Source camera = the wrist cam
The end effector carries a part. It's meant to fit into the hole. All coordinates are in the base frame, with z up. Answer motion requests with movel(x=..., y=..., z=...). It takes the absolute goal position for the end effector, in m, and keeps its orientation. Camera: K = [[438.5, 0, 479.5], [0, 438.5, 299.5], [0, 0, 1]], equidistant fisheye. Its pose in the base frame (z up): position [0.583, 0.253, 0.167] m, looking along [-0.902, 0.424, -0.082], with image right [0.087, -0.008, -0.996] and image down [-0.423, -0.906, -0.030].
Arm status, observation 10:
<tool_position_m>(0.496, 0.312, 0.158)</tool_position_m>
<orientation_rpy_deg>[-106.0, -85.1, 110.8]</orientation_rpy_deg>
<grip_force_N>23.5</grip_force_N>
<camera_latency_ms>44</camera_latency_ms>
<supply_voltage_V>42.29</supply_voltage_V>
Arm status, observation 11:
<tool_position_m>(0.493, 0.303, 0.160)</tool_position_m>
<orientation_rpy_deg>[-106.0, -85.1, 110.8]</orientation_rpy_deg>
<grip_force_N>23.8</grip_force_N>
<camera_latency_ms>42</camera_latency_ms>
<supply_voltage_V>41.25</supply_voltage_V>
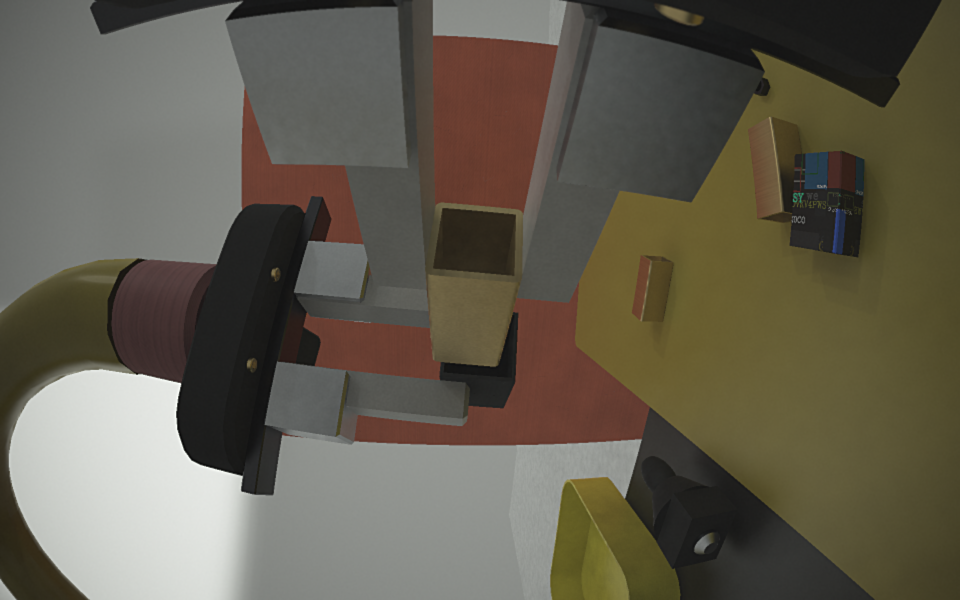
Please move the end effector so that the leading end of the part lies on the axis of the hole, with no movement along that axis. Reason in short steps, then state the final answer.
Now at (0.493, 0.303, 0.160)
Move by (0.000, 0.000, -0.004)
x: 0.493 + 0.000 = 0.493
y: 0.303 + 0.000 = 0.303
z: 0.160 - 0.004 = 0.156
=> movel(x=0.493, y=0.303, z=0.156)
